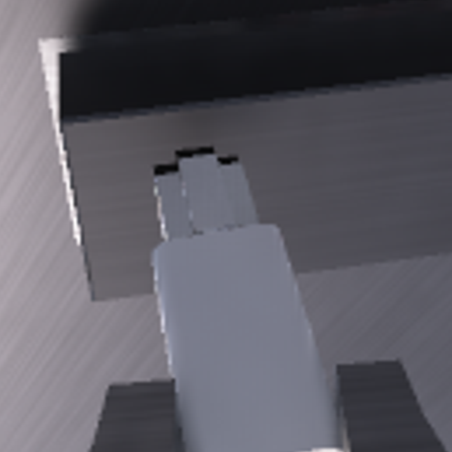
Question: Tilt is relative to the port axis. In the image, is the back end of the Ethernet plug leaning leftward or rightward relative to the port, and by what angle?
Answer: Rightward, 3°
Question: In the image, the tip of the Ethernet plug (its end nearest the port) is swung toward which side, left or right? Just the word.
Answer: left
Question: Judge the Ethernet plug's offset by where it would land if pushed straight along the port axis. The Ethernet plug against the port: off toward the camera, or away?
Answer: toward the camera
